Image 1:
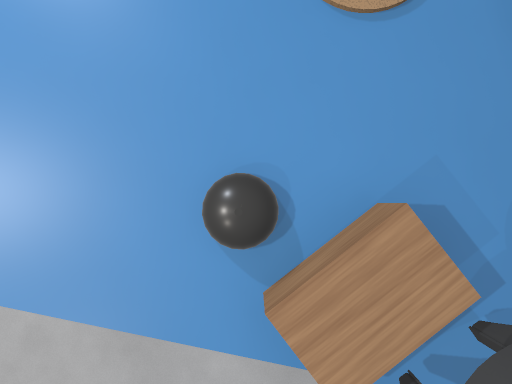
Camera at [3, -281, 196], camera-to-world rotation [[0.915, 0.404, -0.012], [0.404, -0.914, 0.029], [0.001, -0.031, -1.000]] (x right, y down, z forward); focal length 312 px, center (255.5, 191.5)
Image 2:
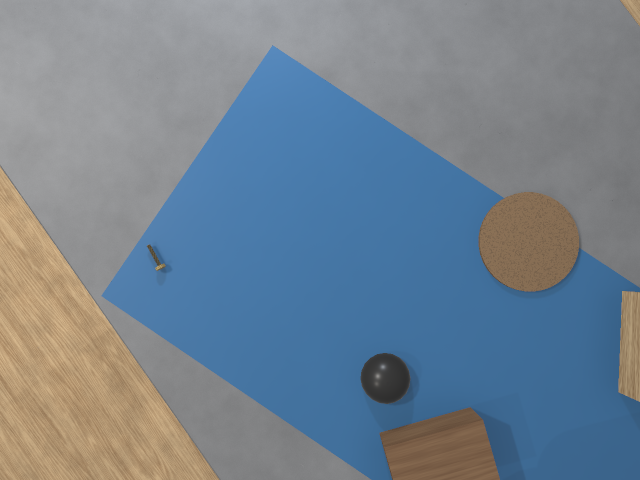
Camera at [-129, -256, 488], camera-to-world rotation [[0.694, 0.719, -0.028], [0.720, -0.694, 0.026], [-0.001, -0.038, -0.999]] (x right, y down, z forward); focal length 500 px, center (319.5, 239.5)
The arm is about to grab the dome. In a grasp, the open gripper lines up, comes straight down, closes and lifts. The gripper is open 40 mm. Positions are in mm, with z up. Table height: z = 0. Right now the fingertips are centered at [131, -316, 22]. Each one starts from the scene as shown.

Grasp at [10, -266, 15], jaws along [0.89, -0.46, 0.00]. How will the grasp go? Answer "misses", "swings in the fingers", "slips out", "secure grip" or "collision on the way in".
misses

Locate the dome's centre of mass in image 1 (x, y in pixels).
[239, 211]

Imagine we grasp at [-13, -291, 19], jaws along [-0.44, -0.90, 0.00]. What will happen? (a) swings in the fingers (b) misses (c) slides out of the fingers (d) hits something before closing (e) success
c

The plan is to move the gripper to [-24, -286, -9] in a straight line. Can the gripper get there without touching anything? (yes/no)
no

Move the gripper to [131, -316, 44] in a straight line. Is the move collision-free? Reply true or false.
true
